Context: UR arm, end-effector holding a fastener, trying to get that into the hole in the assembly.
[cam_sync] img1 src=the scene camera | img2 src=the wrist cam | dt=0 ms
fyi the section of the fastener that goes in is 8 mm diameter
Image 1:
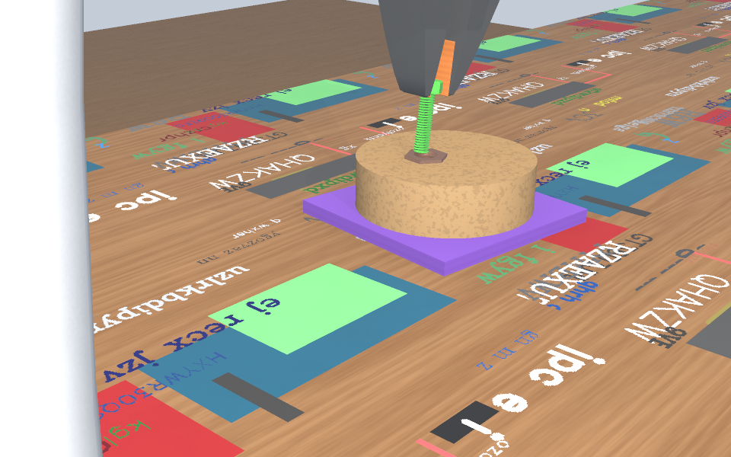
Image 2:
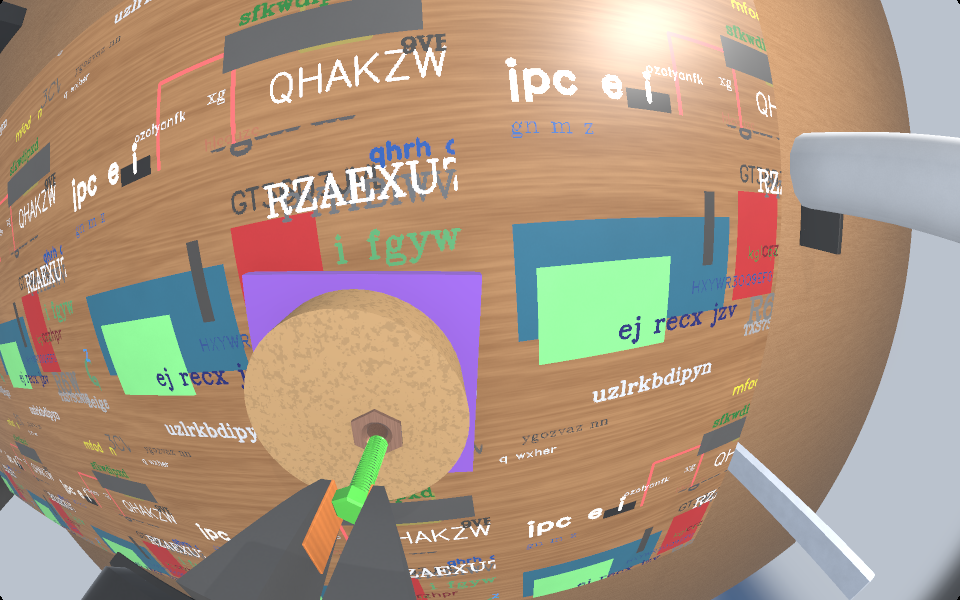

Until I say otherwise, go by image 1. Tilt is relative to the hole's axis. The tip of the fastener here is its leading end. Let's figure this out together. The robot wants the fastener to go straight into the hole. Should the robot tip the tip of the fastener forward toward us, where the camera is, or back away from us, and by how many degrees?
Back away from us, 6 degrees.
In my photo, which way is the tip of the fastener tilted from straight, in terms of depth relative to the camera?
Toward the camera
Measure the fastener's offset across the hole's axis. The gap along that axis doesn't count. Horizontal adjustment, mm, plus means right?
2.7 mm
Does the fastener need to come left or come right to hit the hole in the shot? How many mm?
Right, 2.7 mm
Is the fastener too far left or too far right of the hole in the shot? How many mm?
Left, 2.7 mm
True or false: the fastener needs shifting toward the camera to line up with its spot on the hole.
True
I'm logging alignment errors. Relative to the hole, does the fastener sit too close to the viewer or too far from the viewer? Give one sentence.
It sits too far from the viewer.
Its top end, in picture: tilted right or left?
right
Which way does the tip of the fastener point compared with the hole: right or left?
Left
